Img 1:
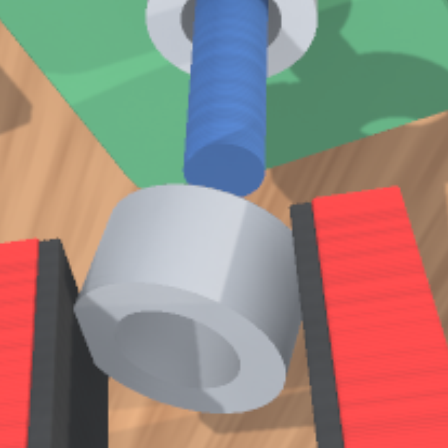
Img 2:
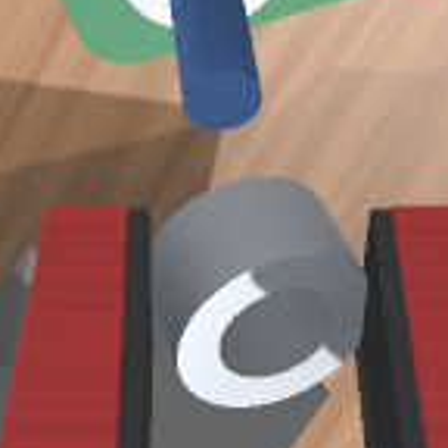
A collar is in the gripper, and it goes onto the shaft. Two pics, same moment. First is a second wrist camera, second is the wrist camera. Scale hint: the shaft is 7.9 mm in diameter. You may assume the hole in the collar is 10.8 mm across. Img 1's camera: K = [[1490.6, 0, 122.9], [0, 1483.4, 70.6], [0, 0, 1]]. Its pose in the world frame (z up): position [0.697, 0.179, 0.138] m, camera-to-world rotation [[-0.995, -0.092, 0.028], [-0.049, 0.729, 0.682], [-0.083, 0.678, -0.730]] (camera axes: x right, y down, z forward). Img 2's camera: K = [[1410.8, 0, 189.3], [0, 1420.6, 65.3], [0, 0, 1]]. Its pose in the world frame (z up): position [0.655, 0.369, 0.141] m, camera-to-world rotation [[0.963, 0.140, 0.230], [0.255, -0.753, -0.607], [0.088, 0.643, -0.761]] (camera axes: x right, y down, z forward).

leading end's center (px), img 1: (209, 250)
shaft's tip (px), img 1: (223, 172)
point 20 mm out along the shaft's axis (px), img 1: (216, 340)
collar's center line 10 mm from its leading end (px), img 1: (178, 345)
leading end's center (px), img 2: (236, 250)
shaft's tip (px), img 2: (222, 100)
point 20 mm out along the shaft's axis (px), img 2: (246, 254)
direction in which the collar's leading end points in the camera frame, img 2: [-0.32, -0.58, 0.75]
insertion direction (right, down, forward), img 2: [-0.09, -0.64, 0.76]
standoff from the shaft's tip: 15 mm
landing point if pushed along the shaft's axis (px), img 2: (219, 142)
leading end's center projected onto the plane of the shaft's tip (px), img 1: (216, 132)
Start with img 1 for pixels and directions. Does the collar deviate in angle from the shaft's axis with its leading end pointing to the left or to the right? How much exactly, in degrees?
13° right
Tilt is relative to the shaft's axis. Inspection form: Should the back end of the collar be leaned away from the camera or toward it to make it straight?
The back end should be leaned 5° toward the camera.
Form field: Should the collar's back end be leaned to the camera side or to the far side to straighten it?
The back end should be leaned 5° to the camera side.
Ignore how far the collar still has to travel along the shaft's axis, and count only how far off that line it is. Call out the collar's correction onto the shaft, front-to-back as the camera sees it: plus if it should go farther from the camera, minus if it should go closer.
+5 mm
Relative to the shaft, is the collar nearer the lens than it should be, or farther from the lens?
Nearer
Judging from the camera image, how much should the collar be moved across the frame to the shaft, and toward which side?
1 mm toward the right
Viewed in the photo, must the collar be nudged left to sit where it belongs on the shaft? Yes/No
No
